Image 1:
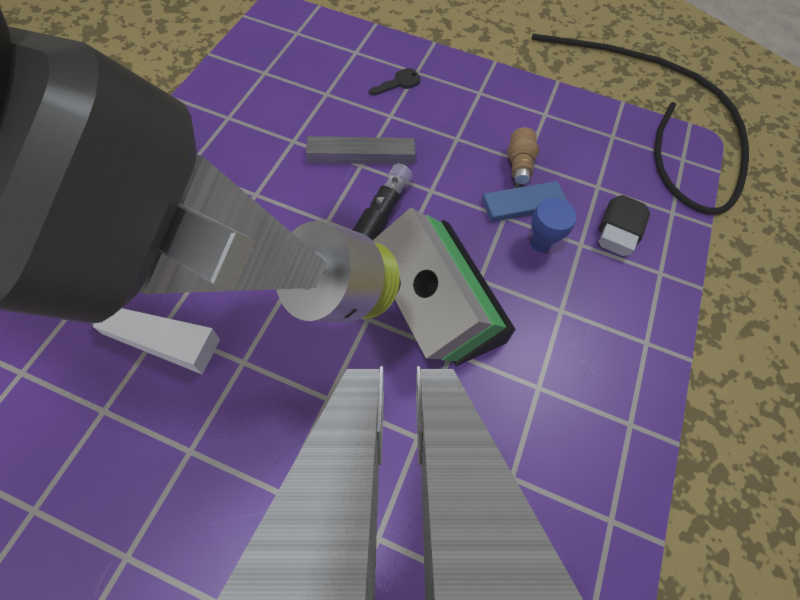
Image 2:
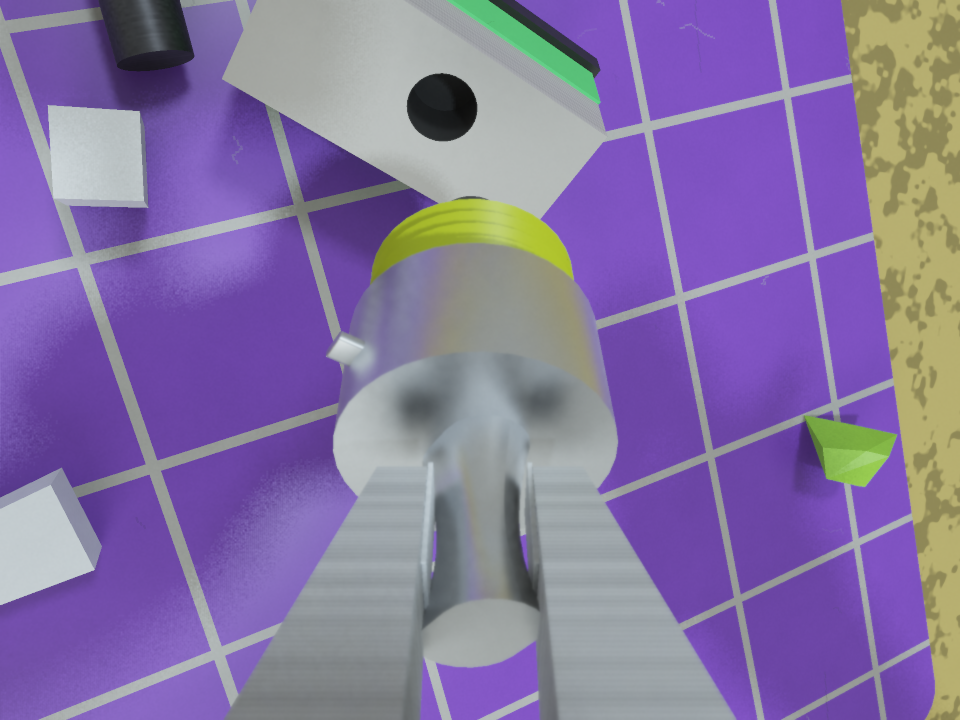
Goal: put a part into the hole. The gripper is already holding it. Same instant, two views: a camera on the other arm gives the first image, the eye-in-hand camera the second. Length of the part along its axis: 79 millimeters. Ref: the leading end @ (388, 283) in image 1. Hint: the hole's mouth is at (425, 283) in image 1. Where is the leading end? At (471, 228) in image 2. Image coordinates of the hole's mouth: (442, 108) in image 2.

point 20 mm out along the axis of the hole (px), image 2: (438, 148)
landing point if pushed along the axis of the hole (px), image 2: (472, 127)
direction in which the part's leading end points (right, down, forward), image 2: [-0.02, -0.69, 0.72]
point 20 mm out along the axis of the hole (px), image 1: (406, 278)
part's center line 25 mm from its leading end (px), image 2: (472, 316)
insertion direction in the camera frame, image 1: [0.53, 0.12, 0.84]
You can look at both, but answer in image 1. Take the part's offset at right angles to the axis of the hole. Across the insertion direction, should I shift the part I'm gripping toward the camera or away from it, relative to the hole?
I should shift it away from the camera.
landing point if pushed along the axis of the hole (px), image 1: (432, 295)
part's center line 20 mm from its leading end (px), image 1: (363, 279)
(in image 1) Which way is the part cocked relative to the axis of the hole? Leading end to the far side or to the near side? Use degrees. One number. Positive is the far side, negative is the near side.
0.8
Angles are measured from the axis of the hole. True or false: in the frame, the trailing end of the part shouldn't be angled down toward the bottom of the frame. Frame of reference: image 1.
True
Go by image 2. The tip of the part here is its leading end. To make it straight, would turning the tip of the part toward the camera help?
No
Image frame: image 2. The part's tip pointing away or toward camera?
toward
